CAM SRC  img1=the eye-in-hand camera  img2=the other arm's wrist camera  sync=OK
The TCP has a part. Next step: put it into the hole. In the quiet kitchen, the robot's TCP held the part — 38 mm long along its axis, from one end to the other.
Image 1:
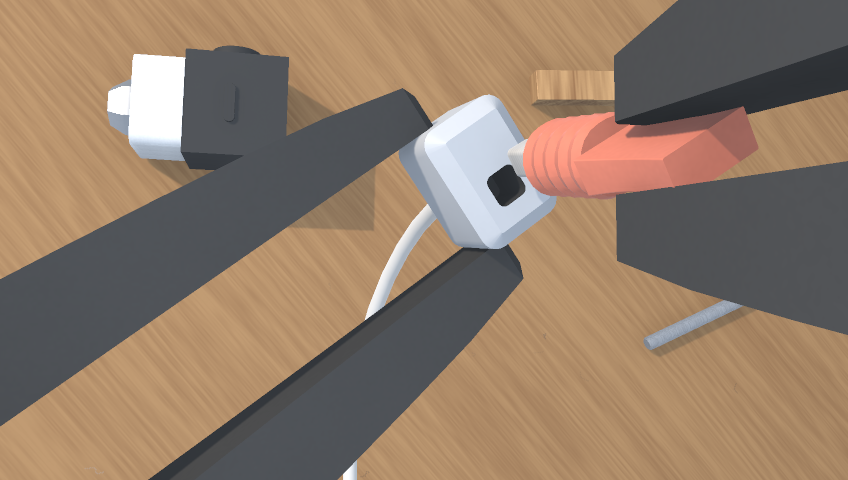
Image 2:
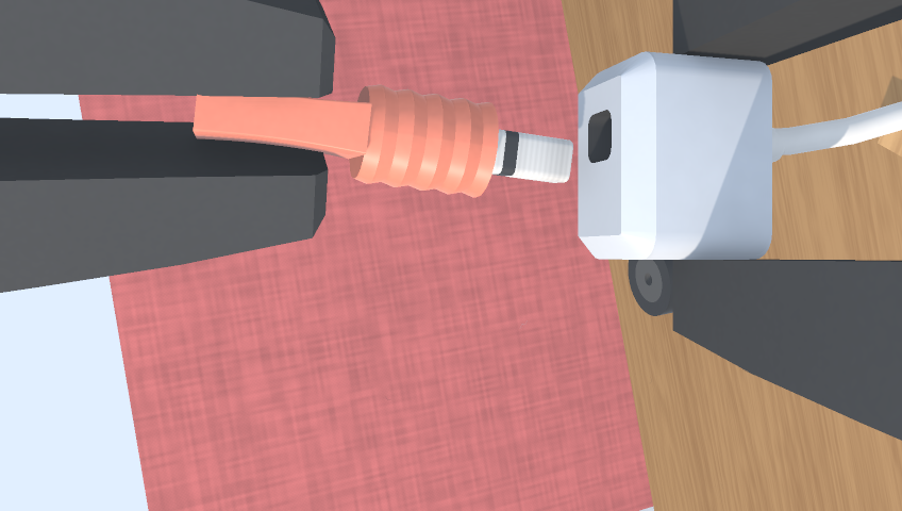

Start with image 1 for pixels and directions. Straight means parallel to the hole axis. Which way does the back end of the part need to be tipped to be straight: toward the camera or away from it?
The back end needs to be tipped toward the camera.
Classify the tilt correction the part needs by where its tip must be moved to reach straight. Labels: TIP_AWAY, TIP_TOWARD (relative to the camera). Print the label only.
TIP_AWAY
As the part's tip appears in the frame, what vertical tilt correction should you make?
Tip tilted down
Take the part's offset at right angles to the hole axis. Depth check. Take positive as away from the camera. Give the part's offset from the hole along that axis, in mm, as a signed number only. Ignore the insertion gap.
+2
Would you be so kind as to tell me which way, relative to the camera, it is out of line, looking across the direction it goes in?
Away from the camera
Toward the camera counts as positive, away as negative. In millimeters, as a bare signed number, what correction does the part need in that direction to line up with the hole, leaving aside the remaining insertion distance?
2
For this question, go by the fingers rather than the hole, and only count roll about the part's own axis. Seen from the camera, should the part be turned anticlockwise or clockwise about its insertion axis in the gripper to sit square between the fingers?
Clockwise
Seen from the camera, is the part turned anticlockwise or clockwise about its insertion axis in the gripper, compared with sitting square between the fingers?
Anticlockwise
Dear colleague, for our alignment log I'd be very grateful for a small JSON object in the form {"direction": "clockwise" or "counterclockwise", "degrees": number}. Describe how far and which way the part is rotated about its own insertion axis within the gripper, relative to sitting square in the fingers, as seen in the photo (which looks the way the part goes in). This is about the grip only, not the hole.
{"direction": "counterclockwise", "degrees": 30.4}
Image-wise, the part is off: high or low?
High
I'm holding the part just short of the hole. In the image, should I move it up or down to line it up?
down
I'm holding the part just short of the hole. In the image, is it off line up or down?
up
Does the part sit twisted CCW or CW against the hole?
It sits twisted 4.4° CW.
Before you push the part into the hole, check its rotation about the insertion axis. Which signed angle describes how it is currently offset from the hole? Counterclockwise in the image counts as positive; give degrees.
-4.4°
